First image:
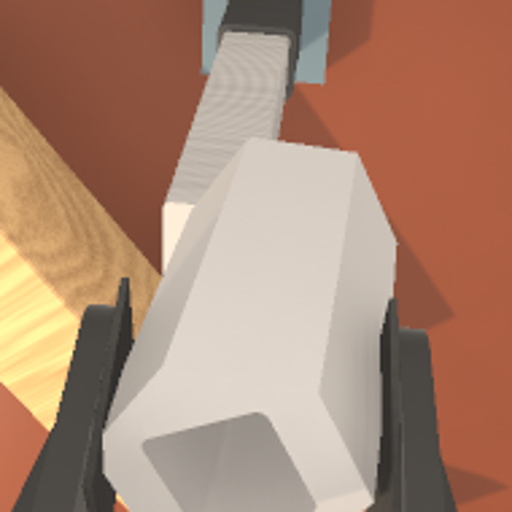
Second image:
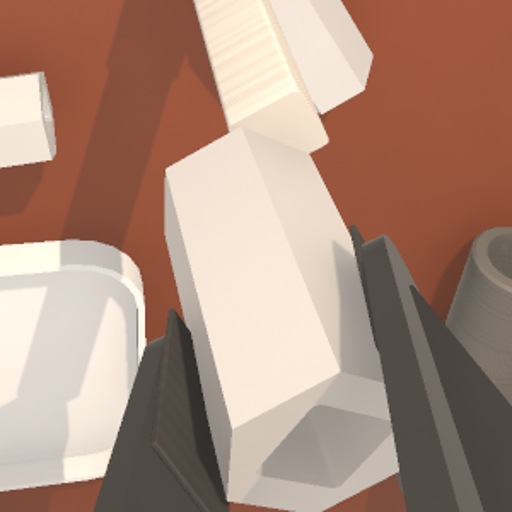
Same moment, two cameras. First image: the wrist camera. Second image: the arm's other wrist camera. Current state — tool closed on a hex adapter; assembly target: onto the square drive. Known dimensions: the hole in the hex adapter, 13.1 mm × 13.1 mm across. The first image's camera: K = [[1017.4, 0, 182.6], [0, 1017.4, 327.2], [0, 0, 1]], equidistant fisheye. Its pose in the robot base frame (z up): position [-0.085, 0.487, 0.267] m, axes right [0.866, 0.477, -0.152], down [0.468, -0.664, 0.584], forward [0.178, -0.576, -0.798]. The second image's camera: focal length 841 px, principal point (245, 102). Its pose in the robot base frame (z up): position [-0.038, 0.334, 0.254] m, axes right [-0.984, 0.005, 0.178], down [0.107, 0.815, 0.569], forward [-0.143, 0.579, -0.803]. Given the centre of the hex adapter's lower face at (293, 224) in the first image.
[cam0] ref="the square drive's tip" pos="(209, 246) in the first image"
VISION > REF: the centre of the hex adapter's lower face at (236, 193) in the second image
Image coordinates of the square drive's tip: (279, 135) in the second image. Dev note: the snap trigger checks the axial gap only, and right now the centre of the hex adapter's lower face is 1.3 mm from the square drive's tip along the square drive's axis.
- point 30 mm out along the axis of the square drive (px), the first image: (173, 386)
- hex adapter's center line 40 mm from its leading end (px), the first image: (243, 423)
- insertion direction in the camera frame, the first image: [0.15, -0.58, 0.80]
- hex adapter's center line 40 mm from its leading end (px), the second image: (307, 393)
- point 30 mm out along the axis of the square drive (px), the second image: (327, 272)
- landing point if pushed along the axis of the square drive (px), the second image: (235, 188)
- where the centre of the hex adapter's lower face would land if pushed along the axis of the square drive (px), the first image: (294, 219)
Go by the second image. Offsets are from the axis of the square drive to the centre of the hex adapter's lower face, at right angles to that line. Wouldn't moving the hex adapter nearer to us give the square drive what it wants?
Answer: Yes
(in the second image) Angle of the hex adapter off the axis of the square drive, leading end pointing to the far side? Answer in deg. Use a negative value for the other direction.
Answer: 1
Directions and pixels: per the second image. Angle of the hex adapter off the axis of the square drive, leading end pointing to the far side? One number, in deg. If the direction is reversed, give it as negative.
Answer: 1
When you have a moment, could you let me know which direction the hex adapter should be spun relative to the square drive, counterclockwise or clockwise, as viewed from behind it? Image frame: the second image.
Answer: Clockwise
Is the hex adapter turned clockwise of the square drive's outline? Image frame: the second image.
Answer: No.
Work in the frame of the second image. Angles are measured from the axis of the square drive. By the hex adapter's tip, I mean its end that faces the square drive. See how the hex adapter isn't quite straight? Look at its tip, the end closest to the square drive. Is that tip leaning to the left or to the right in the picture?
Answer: Left
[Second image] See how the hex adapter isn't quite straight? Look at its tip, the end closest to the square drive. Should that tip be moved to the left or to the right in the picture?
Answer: Right
